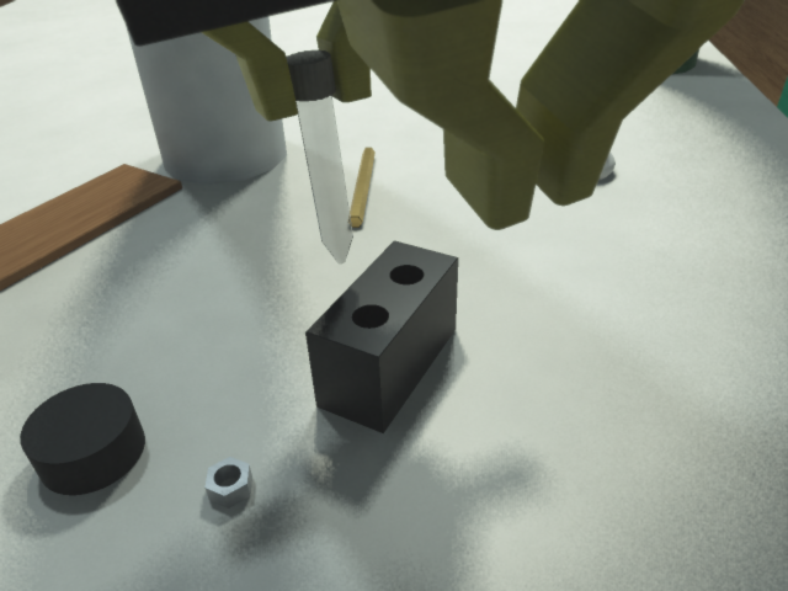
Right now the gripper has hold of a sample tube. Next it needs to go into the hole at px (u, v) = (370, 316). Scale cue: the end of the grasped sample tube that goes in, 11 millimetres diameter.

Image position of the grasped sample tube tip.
(341, 261)
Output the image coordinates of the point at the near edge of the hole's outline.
(371, 328)
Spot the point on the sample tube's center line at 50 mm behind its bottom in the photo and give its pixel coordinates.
(318, 126)
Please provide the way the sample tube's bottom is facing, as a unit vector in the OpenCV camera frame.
[0.09, 0.79, 0.60]
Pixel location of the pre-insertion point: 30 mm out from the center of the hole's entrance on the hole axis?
(365, 240)
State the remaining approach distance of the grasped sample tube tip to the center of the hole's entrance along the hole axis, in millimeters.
8.2 mm
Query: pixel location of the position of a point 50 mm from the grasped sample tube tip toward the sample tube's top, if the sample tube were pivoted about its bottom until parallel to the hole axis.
(328, 126)
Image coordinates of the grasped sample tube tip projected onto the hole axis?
(369, 296)
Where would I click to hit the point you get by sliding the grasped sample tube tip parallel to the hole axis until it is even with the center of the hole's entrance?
(343, 280)
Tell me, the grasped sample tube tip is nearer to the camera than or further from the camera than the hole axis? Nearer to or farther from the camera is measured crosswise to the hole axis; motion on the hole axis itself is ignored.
Further
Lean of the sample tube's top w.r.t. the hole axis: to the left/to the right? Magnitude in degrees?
Left, 3.4°
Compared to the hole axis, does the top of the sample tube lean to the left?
Yes
